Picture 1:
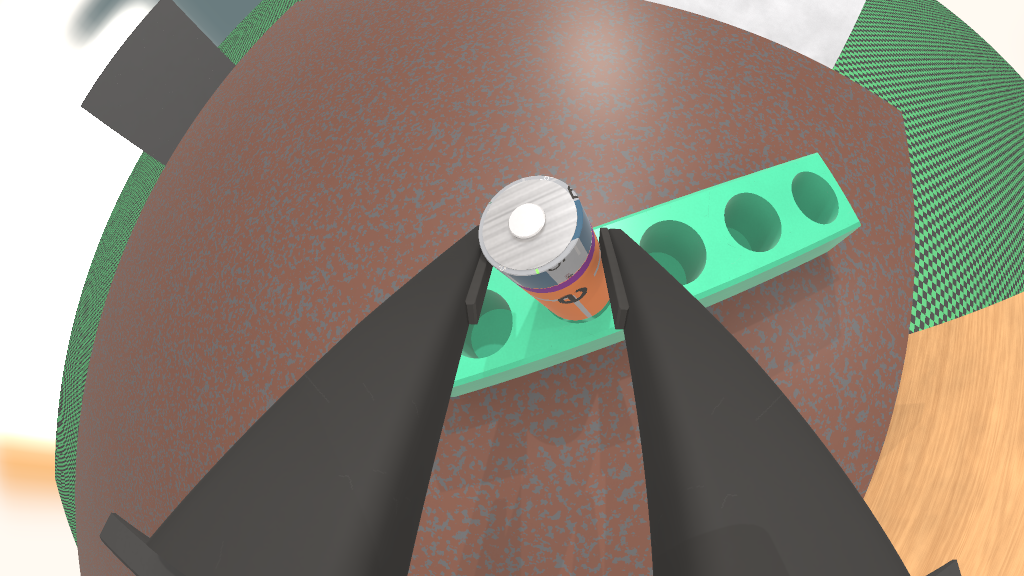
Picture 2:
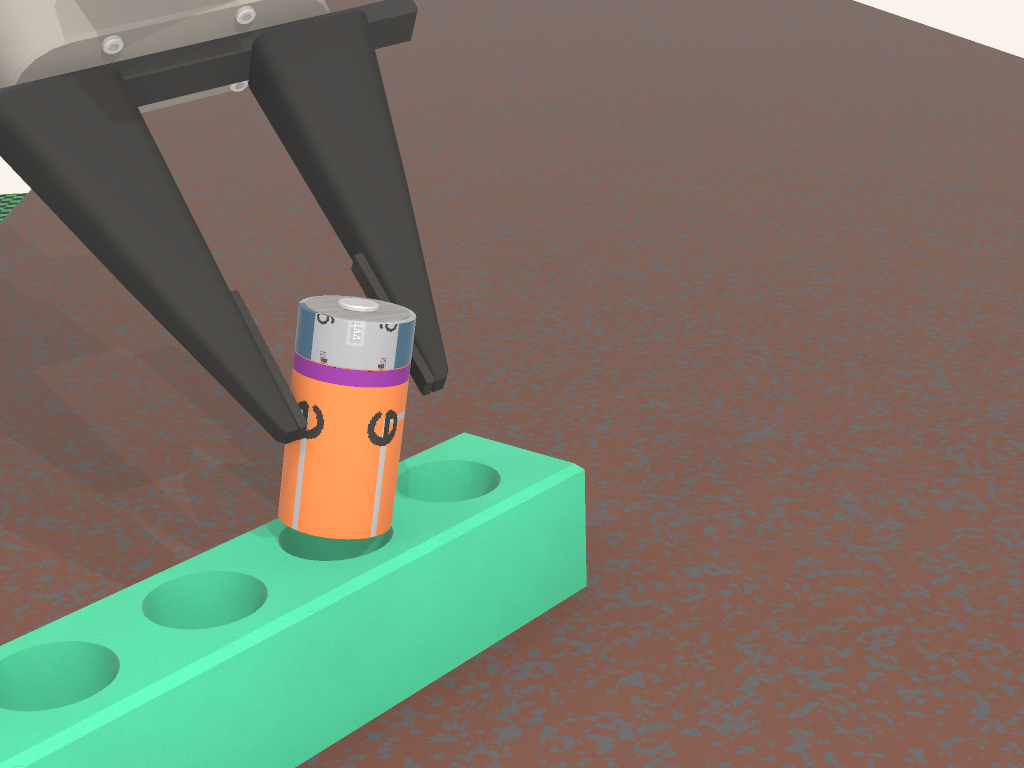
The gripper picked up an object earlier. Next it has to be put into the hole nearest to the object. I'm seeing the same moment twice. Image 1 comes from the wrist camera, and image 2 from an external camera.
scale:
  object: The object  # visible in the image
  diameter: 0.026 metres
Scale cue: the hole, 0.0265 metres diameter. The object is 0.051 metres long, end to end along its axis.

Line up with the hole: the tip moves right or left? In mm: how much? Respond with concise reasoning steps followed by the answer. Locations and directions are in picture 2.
Tip at [334, 520], hole at [335, 535]
Gap along the axis ≈ 3.8 mm
Pushed straight in, it lands at [336, 535]
Its miss has a component of 0.1 px right
Scale that way ≈ 4.38 px/mm
Offset = 0.1 / 4.38 = 0.0 mm
Final answer: 0.0 mm
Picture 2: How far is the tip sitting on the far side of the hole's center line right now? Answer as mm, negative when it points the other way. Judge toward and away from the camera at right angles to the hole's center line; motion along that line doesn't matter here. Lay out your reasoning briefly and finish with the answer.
Picture 2: tip at [334, 520], hole at [335, 535]
Picture 1: tip at [576, 284], hole at [577, 287]
Let g be the gap along the axis, d the offset away from picture 2's camera, and s the offset to the right in picture 2
s ≈ 0.0 mm
In picture 2 it looks 3.5 mm out along the axis: 0.91 g + 0.42 d = 3.5
In picture 1 it looks 1.1 mm out along the axis: 0.29 g - 0.83 d + 0.47 s = 1.1
Solving: g = 3.8 mm, d = 0.0 mm
Final answer: 0.0
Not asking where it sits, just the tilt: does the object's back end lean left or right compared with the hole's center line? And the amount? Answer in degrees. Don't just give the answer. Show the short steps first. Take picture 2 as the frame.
Tip at [334, 520]
50 mm back along its center line: [358, 308]
If it were straight, that would be at [318, 311]
The difference has a component of 39.6 px right
At about 4.58 px/mm, that's 39.6 / 4.58 = 8.6 mm
Its back end leans asin(8.6 / 50) = 10° that way, so its tip points left
Final answer: right, 10 degrees
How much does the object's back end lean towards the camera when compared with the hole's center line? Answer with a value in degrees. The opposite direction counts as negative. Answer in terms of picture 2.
-4
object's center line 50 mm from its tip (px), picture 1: [527, 222]
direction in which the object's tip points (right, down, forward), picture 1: [0.38, 0.28, 0.88]
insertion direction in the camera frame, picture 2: [0.03, 0.94, 0.34]
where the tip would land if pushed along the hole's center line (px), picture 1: [577, 287]
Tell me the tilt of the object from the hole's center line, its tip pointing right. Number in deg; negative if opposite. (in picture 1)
11
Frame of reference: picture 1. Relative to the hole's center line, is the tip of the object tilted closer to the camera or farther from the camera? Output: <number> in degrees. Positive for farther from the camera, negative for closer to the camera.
-1
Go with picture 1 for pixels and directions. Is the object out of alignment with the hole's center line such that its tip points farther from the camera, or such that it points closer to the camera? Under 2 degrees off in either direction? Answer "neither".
neither
